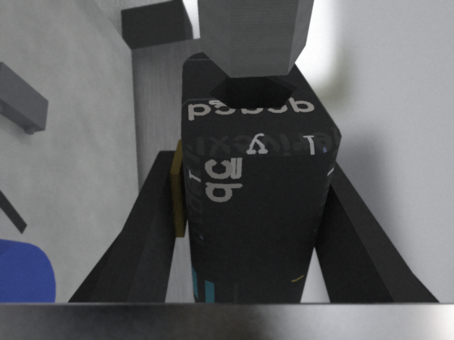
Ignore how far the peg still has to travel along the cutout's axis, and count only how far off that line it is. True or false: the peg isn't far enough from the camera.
True

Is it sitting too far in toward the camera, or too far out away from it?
Too far in toward the camera

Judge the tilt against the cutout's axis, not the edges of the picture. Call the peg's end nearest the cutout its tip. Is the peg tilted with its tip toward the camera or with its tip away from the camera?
It's tilted 15° with its tip away from the camera.

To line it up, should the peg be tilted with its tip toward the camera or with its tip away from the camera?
Tilt it 15° with its tip toward the camera.

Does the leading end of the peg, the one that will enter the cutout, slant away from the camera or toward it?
away

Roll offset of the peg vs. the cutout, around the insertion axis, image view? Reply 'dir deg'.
cw 2

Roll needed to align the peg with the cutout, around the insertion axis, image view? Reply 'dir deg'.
ccw 2
